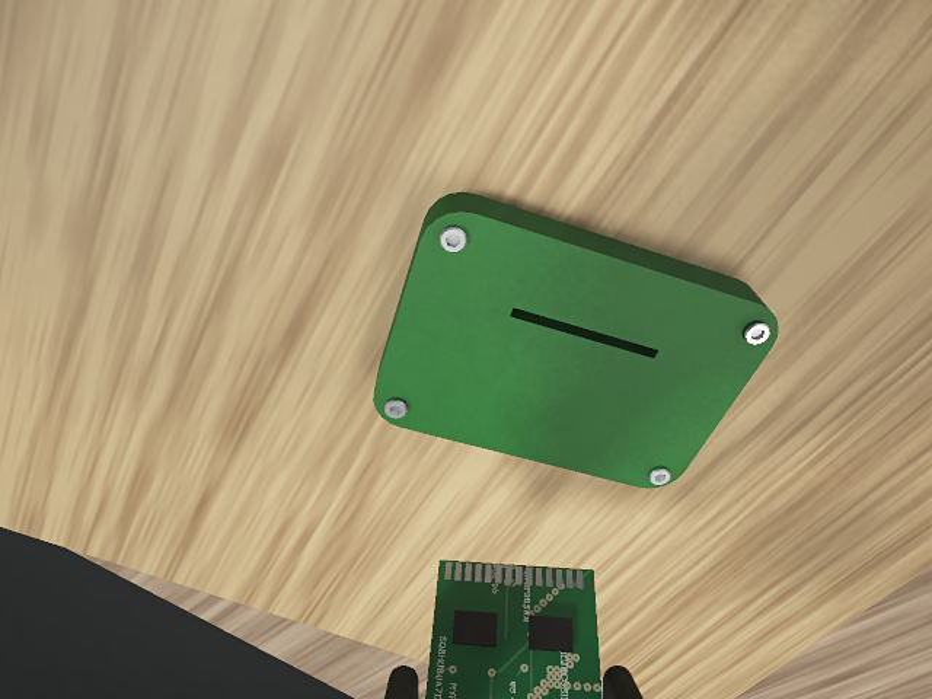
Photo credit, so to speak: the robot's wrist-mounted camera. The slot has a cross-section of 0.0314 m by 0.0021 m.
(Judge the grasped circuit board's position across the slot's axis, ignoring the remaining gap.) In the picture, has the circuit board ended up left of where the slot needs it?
Yes
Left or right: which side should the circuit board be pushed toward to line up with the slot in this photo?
right
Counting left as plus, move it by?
-21 mm
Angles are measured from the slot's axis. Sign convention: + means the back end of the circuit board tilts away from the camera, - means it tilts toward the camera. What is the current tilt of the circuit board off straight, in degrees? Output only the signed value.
+15
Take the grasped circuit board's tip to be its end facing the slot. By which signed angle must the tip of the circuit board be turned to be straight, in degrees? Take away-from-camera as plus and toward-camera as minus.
+15°
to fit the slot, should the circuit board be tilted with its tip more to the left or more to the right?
left
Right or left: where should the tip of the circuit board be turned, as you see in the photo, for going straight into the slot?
left
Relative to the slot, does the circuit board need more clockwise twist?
Yes.
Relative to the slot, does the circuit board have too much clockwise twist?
No.
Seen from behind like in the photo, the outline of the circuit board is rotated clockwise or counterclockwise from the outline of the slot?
counterclockwise
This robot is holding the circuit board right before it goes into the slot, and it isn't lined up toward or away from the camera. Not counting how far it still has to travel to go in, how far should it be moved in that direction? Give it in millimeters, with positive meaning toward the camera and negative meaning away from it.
+37 mm
